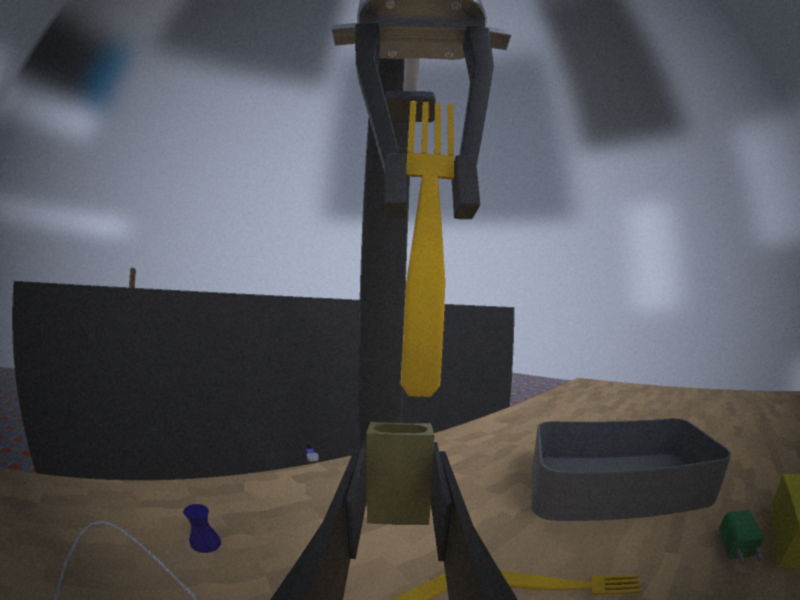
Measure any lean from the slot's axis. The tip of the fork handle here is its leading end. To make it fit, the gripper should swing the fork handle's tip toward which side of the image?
Right
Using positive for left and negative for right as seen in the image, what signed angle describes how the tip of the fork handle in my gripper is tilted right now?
2°
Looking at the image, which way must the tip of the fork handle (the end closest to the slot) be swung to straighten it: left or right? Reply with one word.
right
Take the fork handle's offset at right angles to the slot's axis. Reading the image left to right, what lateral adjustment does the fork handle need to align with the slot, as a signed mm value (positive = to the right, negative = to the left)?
-6 mm
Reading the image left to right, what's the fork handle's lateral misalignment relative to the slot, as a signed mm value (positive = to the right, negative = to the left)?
+6 mm
